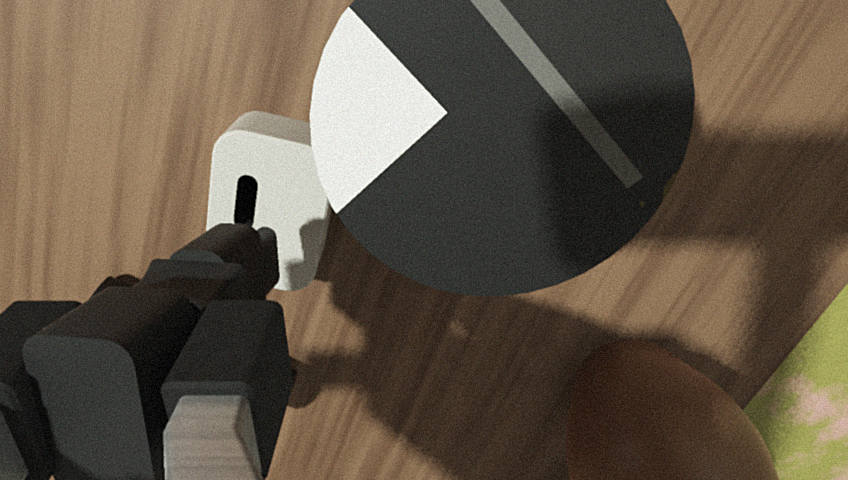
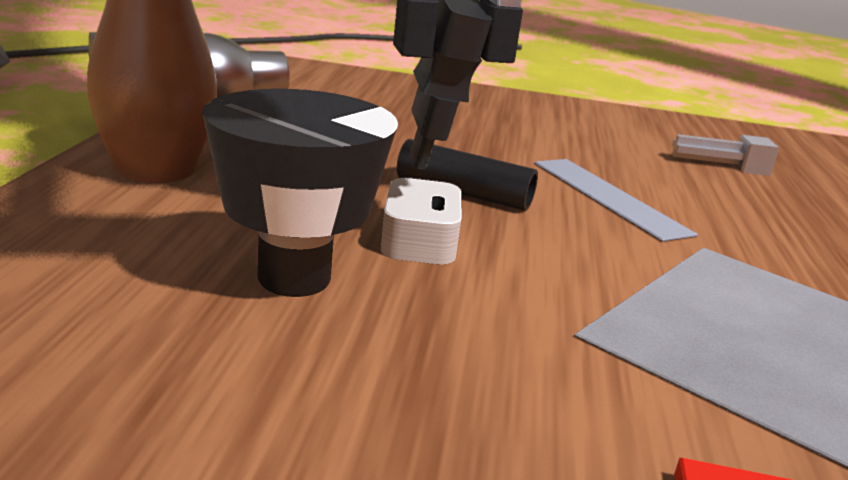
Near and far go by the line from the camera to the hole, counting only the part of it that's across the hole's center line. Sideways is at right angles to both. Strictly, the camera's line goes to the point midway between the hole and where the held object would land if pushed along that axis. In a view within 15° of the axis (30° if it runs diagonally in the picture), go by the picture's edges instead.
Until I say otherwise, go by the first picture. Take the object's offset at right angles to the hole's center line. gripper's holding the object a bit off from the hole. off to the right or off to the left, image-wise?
to the right

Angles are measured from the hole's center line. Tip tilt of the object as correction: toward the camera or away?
As correction, the tip should be tilted 3° toward the camera.

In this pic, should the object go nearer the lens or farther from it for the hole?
Nearer

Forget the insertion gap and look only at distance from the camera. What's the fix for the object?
Move it toward the camera.

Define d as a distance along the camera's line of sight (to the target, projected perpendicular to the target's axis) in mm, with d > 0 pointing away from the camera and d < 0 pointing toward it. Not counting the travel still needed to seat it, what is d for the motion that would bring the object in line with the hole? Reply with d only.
-1.2

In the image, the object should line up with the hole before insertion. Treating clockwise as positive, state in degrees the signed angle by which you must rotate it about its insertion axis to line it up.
+14°

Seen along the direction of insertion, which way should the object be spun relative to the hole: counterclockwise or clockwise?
It should be spun clockwise.

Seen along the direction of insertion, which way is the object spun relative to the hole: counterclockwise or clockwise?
It's spun counterclockwise.

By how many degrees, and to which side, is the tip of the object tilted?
11° to the right

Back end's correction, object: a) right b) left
a

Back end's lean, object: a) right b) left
b
